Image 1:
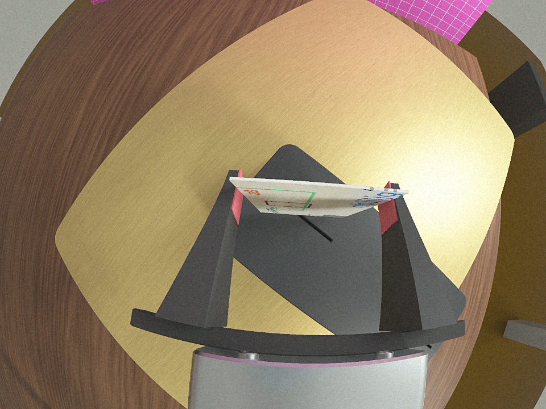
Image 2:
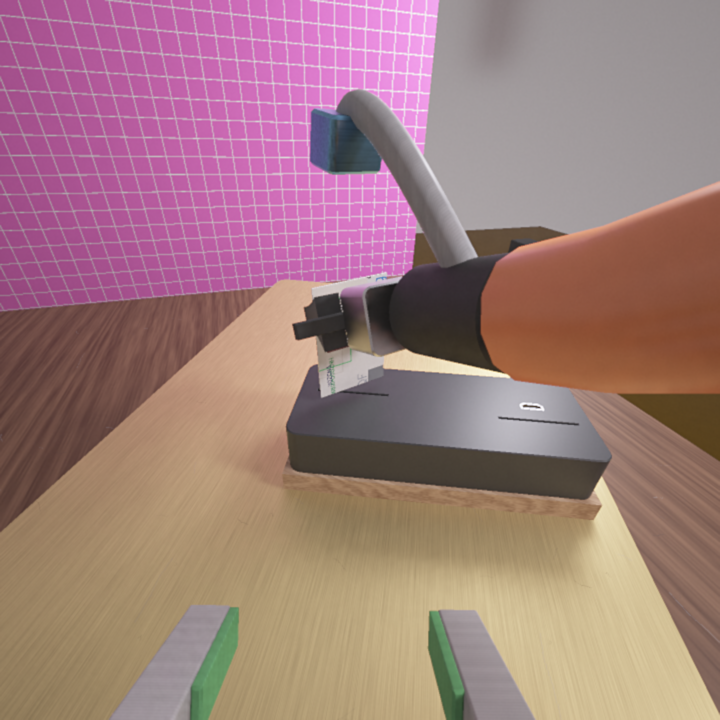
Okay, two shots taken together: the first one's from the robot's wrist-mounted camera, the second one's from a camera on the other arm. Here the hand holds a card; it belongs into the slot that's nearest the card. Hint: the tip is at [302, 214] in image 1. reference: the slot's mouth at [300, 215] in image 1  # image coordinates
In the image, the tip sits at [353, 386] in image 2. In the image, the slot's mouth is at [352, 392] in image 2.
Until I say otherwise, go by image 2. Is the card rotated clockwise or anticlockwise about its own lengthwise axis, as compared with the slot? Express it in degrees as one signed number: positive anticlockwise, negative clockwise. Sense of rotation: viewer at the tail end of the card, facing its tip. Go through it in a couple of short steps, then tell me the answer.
Across its tip, its midline runs from [322, 396] to [381, 376]
Matched to the slot, that would run from [320, 384] to [386, 388]
So it's rolled about 35° anticlockwise
So: 35

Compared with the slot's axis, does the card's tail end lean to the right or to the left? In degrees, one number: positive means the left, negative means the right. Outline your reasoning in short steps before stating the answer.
Tip at [353, 386]
50 mm back along its center line: [351, 329]
If it were straight, that would be at [354, 328]
The difference has a component of 2.2 px to the left
At about 1.44 px/mm, that's 2.2 / 1.44 = 1.5 mm
Its tail end leans asin(1.5 / 50) = 2° that way, so its tip points to the right
So: 2

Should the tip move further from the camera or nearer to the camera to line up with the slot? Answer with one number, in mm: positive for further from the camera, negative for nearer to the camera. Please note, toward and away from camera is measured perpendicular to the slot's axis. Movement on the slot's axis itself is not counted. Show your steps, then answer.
Tip at [353, 386], slot at [352, 392]
Gap along the axis ≈ 5.6 mm
Pushed straight in, it lands at [353, 392]
Its miss has a component of 0.3 px further from the camera
Scale that way ≈ 0.78 px/mm
Offset = 0.3 / 0.78 = 0.4 mm
So: -0.4

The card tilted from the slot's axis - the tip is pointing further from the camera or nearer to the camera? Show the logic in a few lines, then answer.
If it were straight, the card would be seen about 54° from end-on
It's seen about 52° from end-on
Its tail end leans 54 - 52 = 2° nearer to the camera, so its tip points further from the camera
So: Further
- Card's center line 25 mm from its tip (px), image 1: [305, 209]
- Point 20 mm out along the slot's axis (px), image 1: [304, 211]
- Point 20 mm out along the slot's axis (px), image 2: [353, 371]
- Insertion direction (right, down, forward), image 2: [-0.02, 0.85, 0.53]
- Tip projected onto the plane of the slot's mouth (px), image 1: [301, 215]

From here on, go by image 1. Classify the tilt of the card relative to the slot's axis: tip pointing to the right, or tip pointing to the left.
Right

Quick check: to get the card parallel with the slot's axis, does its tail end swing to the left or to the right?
Right
